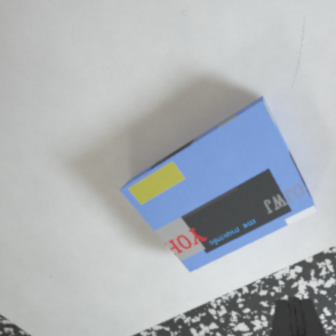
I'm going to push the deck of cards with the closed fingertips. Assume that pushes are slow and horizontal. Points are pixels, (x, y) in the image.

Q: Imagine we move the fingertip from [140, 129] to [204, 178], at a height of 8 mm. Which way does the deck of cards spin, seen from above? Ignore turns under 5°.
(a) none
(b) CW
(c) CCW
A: a
